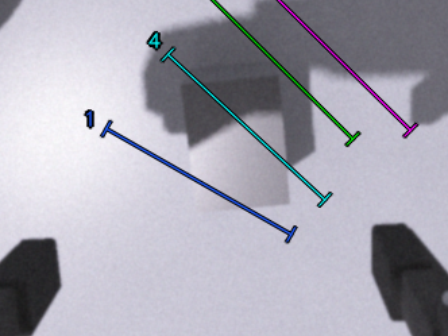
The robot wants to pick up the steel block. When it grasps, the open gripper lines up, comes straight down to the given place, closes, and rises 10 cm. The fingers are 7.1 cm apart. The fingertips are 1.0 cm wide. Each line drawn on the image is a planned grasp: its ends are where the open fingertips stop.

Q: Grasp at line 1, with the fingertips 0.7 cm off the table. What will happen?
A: A finger catches its edge, and pushes it aside.
